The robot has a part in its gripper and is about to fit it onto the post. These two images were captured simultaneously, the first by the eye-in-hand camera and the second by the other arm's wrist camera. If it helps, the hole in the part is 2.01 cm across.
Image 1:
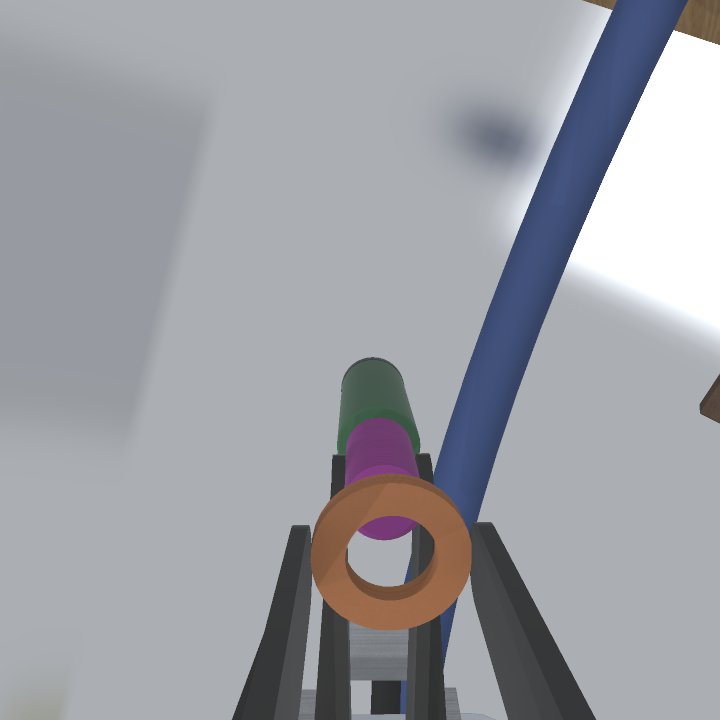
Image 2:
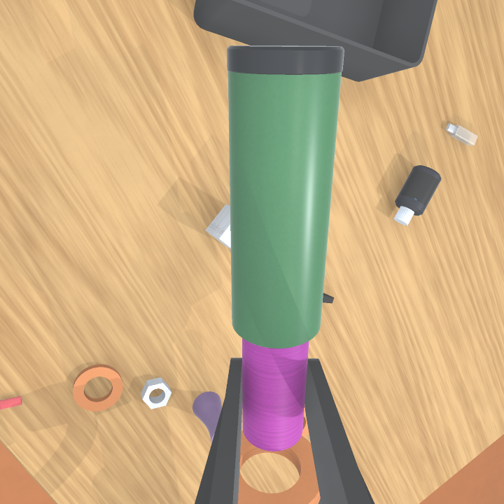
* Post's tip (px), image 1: (384, 506)
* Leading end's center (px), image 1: (389, 546)
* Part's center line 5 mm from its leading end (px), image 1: (391, 557)
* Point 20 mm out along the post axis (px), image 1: (389, 548)
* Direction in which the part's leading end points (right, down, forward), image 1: [-0.03, -0.22, 0.98]
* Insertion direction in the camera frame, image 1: [-0.01, -0.21, 0.98]
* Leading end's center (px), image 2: (270, 465)
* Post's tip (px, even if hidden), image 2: (272, 431)
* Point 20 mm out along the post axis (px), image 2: (270, 474)
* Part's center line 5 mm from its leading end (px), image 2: (269, 476)
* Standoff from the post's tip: 10 mm
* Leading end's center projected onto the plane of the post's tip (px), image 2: (270, 443)
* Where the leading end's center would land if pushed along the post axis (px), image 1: (387, 526)

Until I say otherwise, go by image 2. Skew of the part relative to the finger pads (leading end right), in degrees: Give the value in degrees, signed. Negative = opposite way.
+1.3

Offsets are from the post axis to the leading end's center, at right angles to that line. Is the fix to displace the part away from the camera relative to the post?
Yes

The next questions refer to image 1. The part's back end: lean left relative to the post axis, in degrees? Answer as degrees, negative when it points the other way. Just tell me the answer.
-1.3

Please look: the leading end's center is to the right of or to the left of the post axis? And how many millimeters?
0 mm
